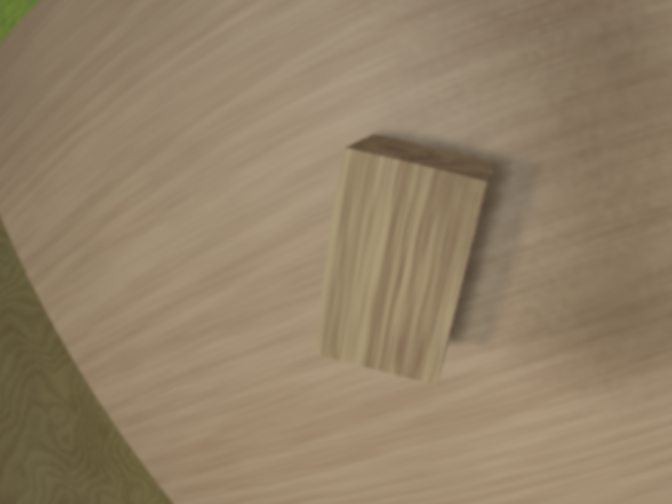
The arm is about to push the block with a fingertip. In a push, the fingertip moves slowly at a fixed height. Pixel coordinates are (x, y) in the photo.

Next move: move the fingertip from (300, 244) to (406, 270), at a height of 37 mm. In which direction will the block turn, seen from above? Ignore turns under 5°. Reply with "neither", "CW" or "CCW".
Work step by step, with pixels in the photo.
In the photo, it goes mostly right.
The center of mass is at (402, 257). Projected to the push's height, it's at (396, 267).
The push's line passes through the center of mass.
Pushing right, through the center of mass, slides it with almost no turn.
Answer: neither
